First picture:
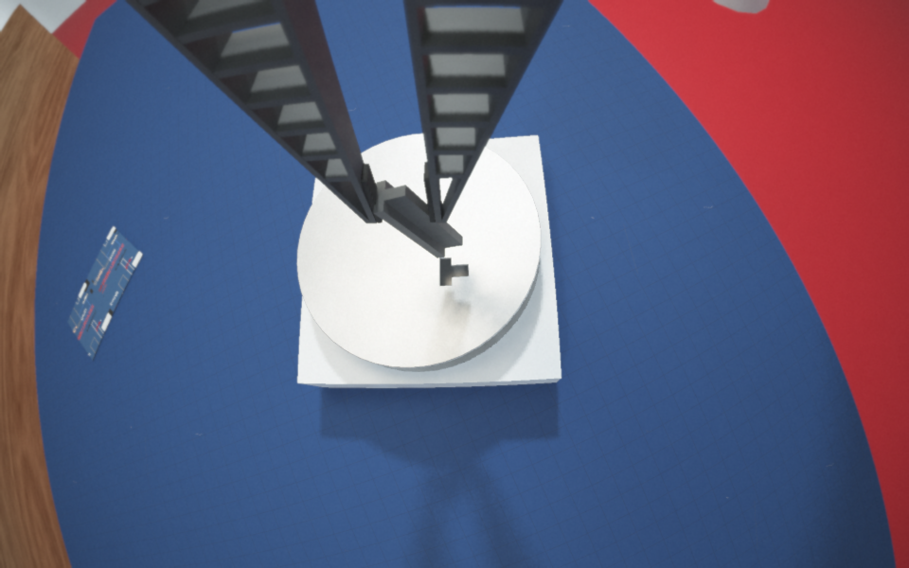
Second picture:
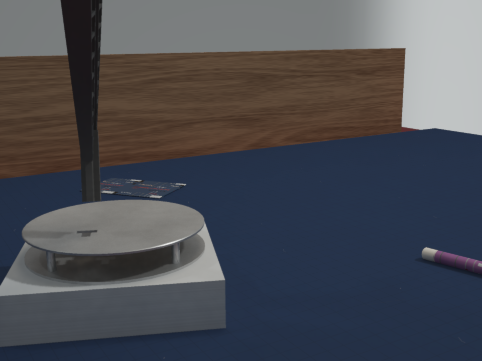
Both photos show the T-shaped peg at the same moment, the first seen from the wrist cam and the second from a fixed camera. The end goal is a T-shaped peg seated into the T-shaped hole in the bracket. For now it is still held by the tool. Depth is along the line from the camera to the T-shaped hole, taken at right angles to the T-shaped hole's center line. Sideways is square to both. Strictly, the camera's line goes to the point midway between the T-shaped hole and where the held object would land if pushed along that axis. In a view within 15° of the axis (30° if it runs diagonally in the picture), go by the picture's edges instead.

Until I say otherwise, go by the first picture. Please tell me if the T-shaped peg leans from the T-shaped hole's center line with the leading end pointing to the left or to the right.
right
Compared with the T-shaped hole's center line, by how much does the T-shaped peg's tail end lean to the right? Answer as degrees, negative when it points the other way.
-13
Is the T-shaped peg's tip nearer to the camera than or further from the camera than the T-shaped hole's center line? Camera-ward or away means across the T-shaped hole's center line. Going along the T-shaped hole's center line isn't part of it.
further
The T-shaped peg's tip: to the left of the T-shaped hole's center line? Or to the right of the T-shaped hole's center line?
right
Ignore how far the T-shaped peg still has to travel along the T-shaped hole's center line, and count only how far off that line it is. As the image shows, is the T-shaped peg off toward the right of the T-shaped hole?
Yes
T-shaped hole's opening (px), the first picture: (453, 270)
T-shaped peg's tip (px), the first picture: (449, 243)
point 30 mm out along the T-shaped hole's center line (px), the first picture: (440, 244)
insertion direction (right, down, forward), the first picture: [0.16, 0.29, 0.94]
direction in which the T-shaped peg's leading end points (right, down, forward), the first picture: [0.41, 0.26, 0.87]
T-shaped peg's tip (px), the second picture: (91, 201)
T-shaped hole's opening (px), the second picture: (86, 233)
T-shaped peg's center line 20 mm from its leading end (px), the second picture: (89, 168)
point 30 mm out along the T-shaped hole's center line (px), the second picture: (82, 185)
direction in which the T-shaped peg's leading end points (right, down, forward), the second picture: [0.05, 1.00, -0.02]
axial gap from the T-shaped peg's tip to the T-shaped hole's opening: 20.4 mm
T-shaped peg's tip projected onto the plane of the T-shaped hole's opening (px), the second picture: (93, 233)
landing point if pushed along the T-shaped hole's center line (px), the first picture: (458, 261)
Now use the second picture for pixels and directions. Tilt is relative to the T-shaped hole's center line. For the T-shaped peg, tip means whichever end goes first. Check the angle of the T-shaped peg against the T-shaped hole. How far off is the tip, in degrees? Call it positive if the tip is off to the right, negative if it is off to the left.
-2°
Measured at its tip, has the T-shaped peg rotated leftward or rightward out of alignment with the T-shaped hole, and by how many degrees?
Leftward, 2°
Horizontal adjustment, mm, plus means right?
-4.1 mm
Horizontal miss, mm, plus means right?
4.1 mm
